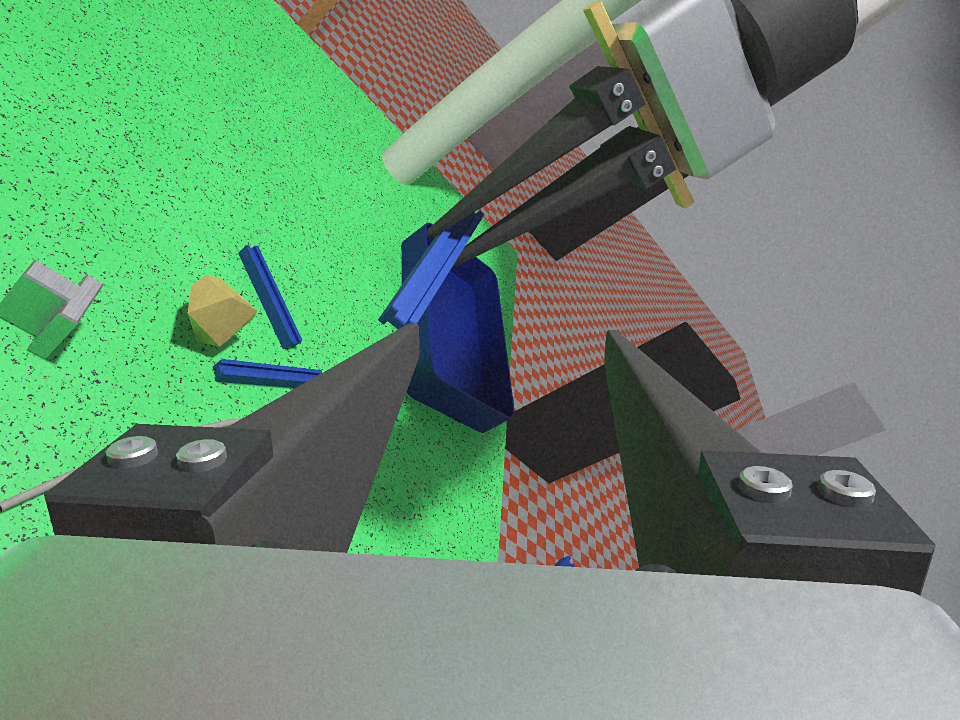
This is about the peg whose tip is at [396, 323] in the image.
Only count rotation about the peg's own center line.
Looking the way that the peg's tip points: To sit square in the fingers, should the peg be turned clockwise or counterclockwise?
Counterclockwise
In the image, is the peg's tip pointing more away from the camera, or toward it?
Toward
